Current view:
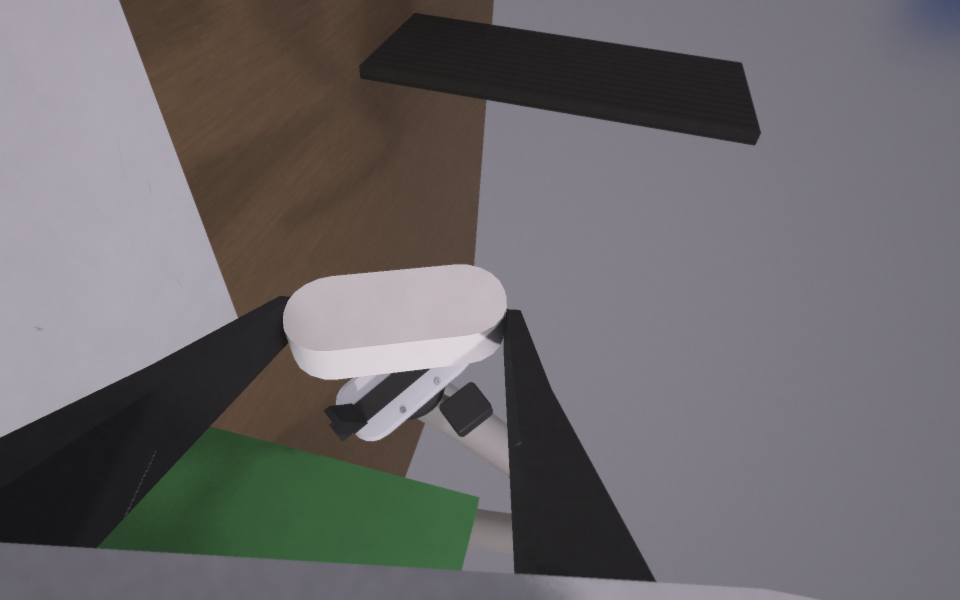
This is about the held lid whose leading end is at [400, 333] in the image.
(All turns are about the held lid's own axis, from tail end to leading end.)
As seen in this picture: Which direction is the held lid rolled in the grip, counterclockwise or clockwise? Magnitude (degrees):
12° counterclockwise

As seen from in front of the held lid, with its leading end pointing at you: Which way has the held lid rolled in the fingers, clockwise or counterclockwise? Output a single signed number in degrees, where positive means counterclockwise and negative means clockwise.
-12
